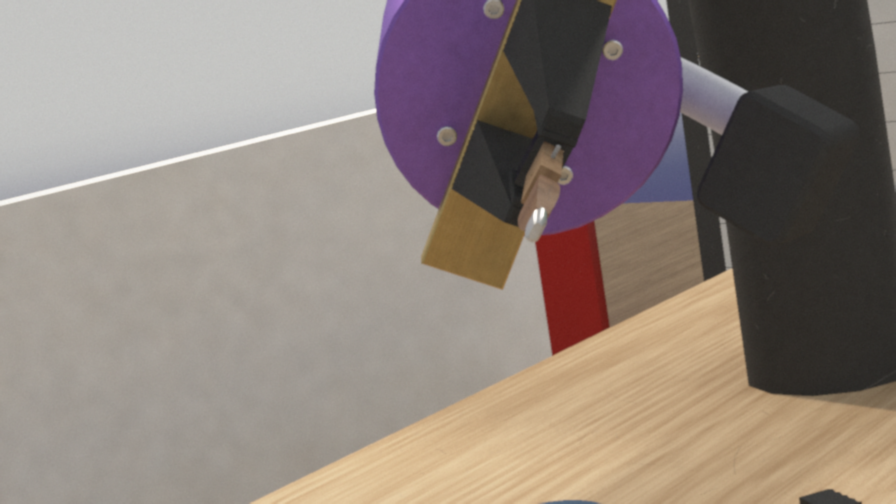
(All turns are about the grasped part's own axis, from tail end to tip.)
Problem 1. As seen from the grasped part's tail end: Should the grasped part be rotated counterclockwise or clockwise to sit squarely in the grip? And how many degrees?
6° clockwise
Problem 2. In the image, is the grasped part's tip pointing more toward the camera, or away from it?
Toward
